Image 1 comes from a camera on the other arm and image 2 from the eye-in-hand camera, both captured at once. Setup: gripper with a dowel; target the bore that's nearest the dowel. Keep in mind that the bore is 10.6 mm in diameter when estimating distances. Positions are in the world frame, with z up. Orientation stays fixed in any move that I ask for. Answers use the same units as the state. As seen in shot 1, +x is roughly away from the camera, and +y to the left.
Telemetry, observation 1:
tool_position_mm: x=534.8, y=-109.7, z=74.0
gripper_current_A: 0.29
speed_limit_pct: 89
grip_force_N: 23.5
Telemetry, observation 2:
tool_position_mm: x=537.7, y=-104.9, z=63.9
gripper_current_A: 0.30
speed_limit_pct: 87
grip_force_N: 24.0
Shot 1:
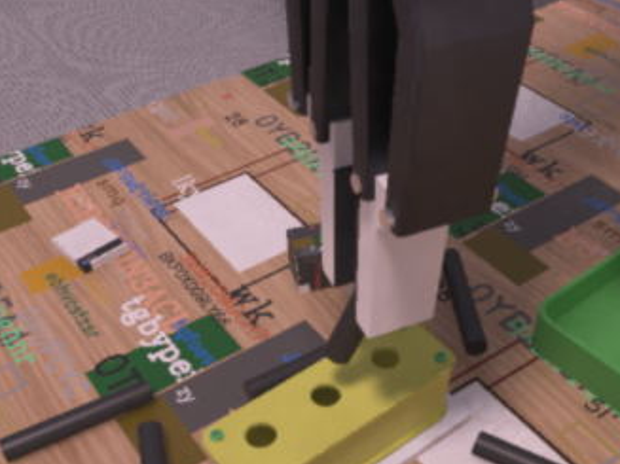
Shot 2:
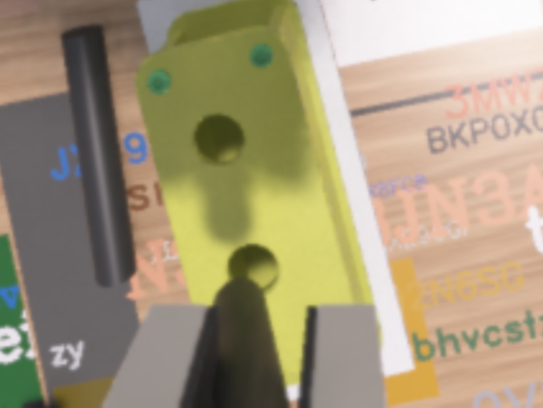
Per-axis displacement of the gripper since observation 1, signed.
x=2.9, y=4.8, z=-10.1
